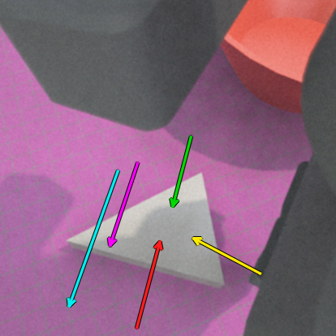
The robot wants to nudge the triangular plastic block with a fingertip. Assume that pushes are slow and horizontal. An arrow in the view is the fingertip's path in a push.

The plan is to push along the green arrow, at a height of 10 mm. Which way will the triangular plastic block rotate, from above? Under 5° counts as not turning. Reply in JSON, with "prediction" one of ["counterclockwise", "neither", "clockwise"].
{"prediction": "clockwise"}
